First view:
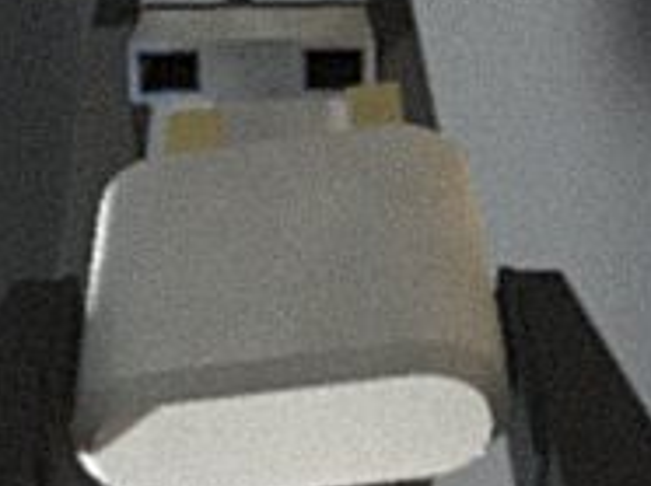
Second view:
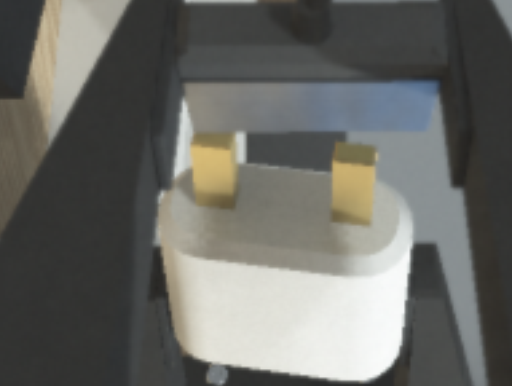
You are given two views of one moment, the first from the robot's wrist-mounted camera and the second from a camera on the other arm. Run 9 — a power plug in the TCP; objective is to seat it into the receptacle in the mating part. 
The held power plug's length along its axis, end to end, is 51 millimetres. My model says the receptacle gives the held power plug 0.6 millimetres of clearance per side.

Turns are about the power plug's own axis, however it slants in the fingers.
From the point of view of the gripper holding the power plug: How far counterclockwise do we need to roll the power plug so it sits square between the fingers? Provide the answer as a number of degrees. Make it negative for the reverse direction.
-9

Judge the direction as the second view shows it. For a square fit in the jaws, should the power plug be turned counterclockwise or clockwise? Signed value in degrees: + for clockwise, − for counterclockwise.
-9
